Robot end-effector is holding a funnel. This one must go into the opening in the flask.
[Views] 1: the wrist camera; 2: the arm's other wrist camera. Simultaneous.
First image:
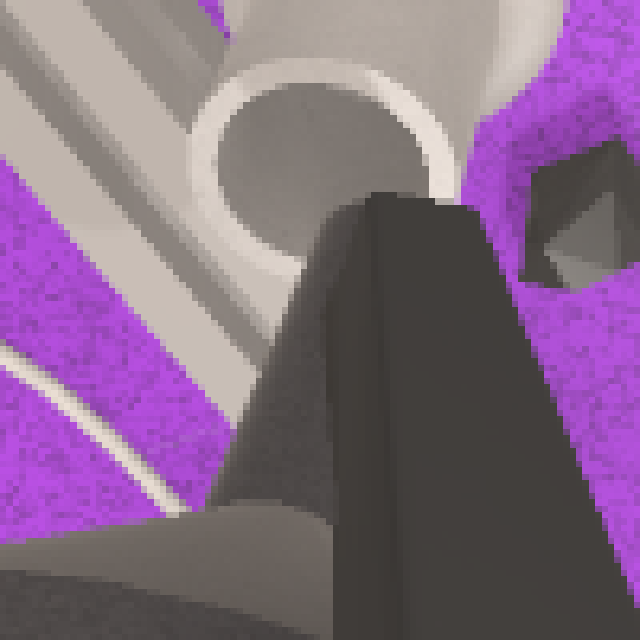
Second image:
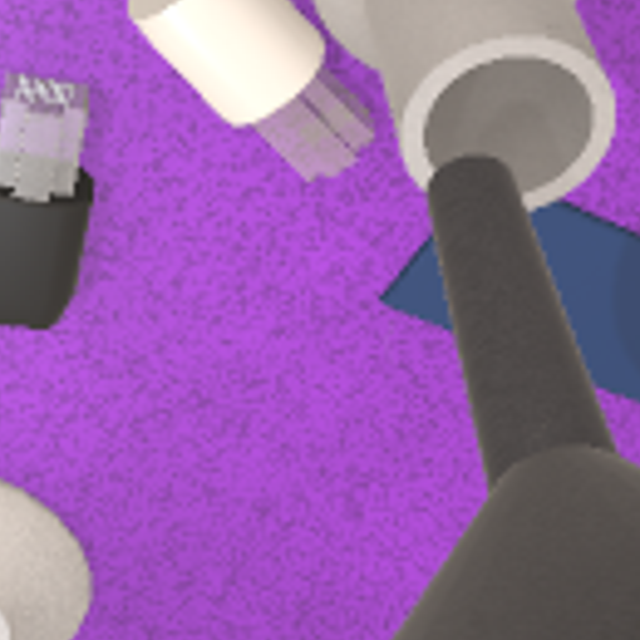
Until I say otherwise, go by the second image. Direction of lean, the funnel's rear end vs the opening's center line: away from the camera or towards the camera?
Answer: away

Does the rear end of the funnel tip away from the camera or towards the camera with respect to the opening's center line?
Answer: away

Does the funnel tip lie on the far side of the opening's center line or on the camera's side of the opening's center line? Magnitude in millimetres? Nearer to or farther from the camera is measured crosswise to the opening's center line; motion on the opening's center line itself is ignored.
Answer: 1 mm to the camera's side

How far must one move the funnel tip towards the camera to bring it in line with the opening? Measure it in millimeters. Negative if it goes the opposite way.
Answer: -1

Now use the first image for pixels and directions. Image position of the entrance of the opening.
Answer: (321, 175)

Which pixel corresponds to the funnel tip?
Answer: (371, 250)

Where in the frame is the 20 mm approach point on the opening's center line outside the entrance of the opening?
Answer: (264, 334)

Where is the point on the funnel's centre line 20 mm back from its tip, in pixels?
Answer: (319, 417)

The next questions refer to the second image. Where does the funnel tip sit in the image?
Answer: (471, 190)

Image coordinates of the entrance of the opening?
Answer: (509, 128)

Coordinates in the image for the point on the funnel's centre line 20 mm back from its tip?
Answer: (517, 349)

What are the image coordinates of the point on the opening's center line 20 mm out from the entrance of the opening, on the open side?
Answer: (559, 266)

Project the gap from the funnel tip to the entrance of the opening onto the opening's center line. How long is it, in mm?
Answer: 8 mm

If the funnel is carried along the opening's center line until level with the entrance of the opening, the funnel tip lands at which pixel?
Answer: (453, 134)

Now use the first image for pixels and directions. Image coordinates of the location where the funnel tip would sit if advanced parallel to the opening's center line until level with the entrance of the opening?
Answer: (391, 186)
